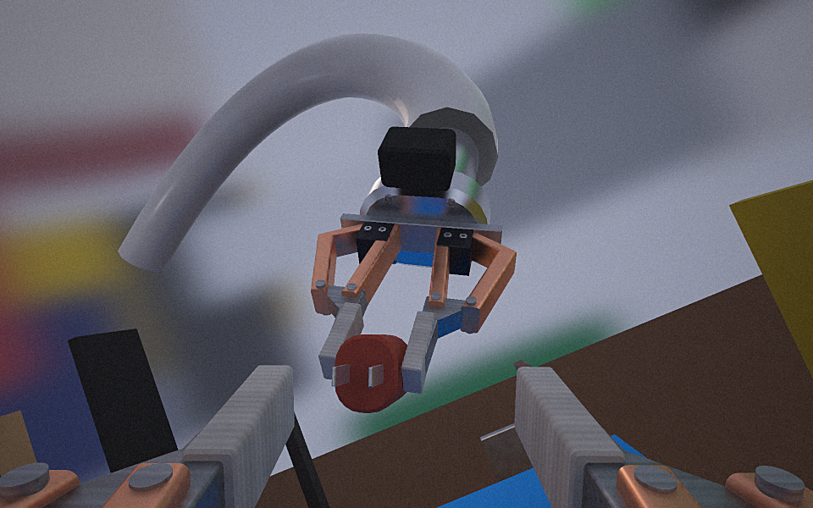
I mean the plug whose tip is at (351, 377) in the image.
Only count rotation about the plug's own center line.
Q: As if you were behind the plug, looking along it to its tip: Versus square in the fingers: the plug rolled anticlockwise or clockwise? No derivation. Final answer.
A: clockwise
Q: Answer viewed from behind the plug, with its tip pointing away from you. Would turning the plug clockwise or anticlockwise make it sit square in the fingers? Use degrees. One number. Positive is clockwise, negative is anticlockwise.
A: -8
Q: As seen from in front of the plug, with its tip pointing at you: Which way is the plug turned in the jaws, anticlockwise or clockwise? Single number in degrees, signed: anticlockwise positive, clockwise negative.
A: 8
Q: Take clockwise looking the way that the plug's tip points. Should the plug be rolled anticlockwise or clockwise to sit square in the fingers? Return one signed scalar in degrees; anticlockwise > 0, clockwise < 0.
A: 8
